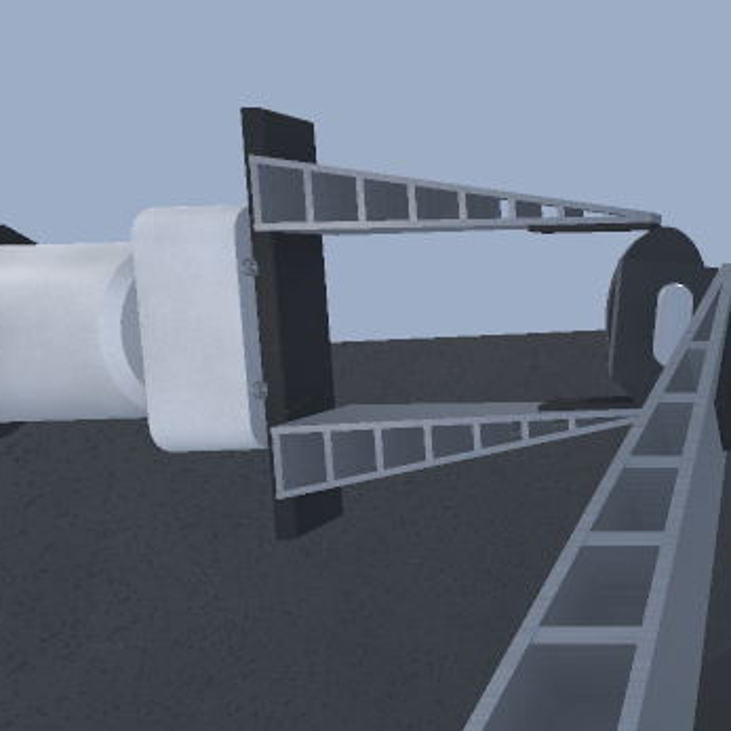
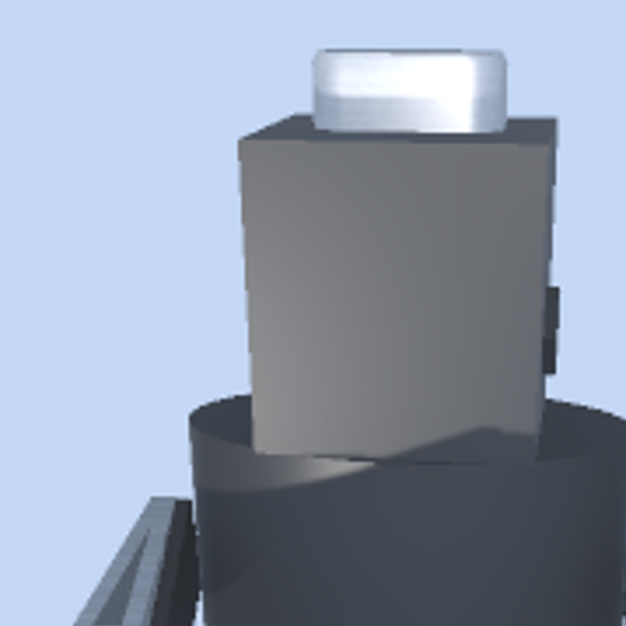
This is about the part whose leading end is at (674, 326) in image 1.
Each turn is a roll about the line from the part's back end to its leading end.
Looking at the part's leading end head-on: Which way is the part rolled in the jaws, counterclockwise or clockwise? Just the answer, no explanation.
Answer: clockwise
